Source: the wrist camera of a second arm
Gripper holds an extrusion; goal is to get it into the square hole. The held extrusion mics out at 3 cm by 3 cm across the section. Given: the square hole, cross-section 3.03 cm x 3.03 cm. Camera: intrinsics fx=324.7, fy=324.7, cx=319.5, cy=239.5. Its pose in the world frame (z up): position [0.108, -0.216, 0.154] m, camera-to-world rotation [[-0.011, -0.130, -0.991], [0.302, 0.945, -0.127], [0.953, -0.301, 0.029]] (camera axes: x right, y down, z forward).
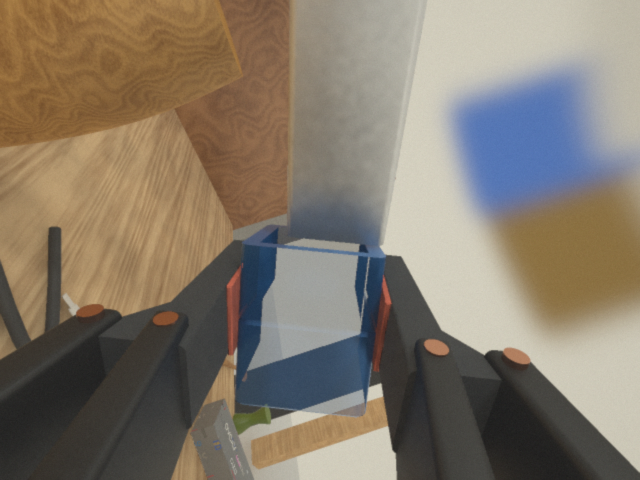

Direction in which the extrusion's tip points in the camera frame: [-0.06, 0.87, 0.49]
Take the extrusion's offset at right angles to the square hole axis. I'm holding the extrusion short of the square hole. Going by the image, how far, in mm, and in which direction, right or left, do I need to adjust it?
6.0 mm, left
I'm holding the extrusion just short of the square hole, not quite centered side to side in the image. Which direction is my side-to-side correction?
Leftward.
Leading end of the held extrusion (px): [337, 220]
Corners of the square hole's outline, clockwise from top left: [259, 242], [278, 226], [360, 234], [368, 253]
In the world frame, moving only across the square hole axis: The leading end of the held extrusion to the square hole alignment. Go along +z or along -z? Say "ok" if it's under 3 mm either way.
-z
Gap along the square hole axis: 0.0054 m
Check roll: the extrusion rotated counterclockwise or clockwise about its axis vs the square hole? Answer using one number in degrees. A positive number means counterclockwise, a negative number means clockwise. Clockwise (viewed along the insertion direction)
-1
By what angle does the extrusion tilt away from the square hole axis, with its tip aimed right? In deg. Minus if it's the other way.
+1
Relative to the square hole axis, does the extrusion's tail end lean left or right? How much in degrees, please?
1° left
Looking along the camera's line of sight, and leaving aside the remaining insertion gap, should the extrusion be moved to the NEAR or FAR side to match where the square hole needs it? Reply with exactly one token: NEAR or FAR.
NEAR
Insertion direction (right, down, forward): [-0.09, 0.98, 0.18]
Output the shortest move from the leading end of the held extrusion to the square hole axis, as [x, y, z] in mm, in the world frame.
[7.6, -0.1, -6.5]
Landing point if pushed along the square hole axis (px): [335, 235]
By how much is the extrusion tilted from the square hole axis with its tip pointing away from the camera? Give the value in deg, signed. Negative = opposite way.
+19
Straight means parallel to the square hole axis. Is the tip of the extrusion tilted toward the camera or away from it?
away
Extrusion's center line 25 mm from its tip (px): [344, 146]
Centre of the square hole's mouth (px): [317, 238]
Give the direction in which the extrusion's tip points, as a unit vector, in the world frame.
[-0.60, 0.74, -0.30]
